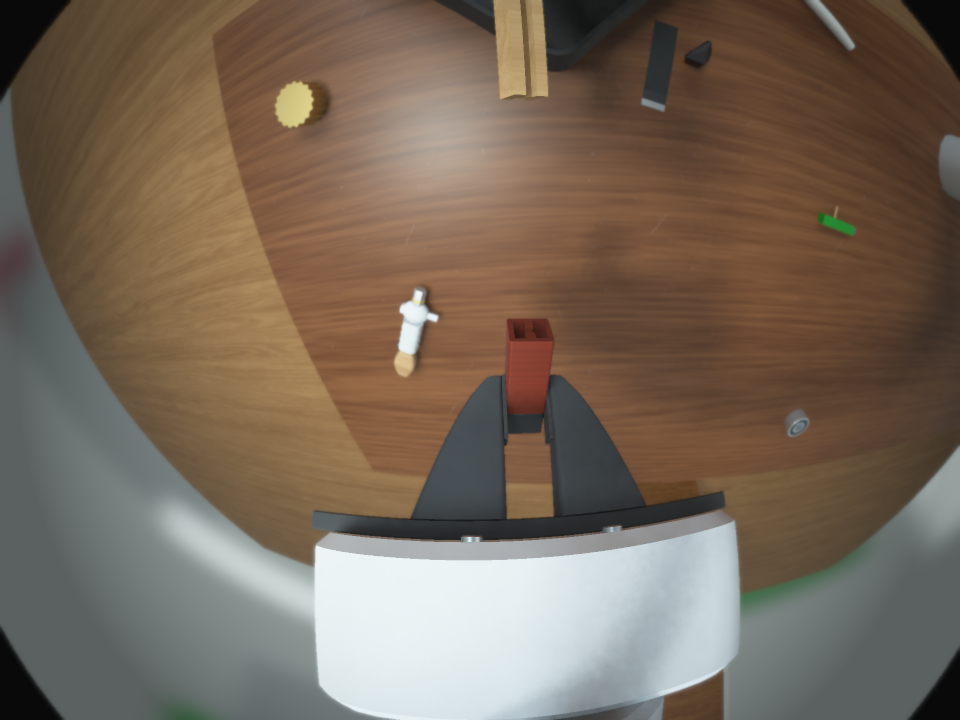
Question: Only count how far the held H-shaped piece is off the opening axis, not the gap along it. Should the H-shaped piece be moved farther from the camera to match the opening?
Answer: No
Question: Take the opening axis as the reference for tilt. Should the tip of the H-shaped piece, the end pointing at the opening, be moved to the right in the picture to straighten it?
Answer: No
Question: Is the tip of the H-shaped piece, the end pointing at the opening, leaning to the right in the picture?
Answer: Yes
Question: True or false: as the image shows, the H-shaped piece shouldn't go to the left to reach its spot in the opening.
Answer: True
